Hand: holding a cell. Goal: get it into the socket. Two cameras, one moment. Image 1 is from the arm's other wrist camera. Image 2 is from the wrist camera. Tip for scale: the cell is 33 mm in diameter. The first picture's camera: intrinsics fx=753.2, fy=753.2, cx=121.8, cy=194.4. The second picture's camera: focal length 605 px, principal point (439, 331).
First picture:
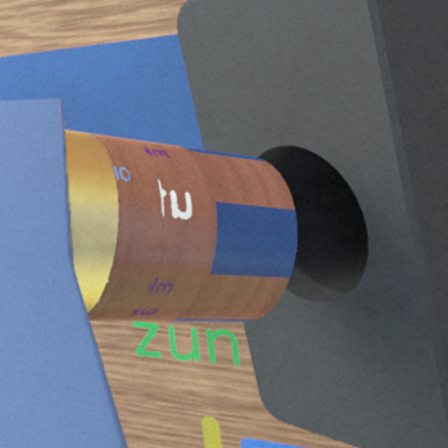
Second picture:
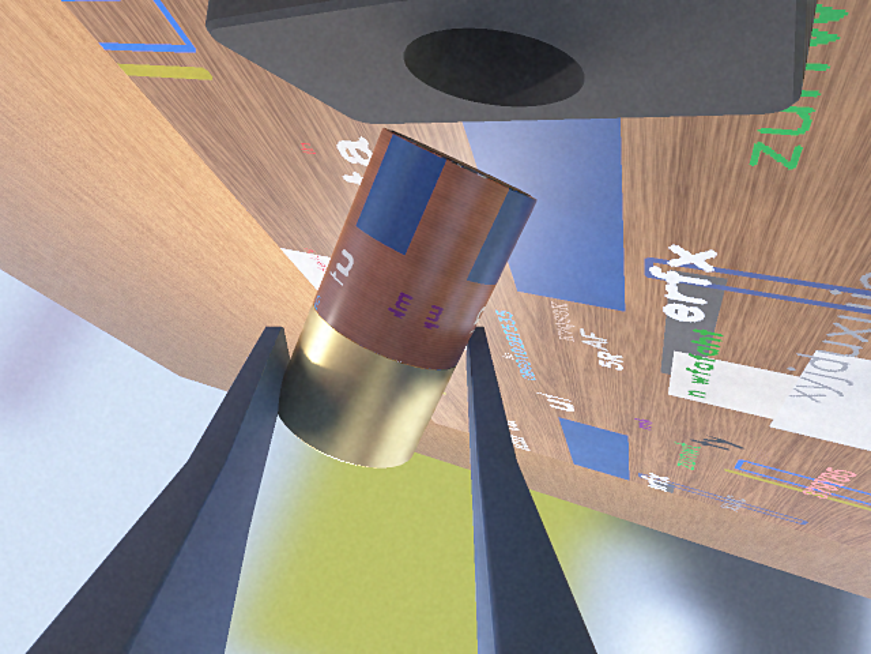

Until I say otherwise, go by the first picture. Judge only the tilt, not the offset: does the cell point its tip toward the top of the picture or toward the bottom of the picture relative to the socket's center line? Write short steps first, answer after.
Tip at (242, 238)
30 mm back along its center line: (109, 228)
If it were straight, that would be at (121, 289)
The difference has a component of 61.1 px toward the top of the picture
At about 5.57 px/mm, that's 61.1 / 5.57 = 11.0 mm
Its rear end leans asin(11.0 / 30) = 22° that way, so its tip points toward the bottom of the picture
Answer: Down
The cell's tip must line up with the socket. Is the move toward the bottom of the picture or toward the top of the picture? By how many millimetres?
Down, 2.0 mm
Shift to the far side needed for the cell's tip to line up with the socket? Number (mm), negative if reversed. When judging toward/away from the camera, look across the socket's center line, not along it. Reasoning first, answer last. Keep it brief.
The first picture: tip at (242, 238), socket at (299, 224)
The second picture: tip at (461, 162), socket at (492, 72)
Let g be the gap along the axis, d the offset away from the first picture's camera, and s the offset downward in the first picture
s ≈ -2.0 mm
In the first picture it looks 11.3 mm out along the axis: 0.73 g + 0.69 d + 0.01 s = 11.3
In the second picture it looks -3.3 mm across the axis (right is positive): 0.72 d + 0.69 s = -3.3
Solving: g = 18.0 mm, d = -2.7 mm
Answer: 2.7
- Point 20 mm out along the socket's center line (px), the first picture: (232, 254)
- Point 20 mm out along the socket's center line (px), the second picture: (476, 175)
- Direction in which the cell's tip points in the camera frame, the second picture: [0.41, -0.87, -0.27]
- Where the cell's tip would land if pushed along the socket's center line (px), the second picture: (476, 69)
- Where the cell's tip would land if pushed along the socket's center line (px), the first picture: (303, 212)
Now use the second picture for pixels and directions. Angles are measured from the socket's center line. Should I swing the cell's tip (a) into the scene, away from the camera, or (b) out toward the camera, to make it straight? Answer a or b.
a
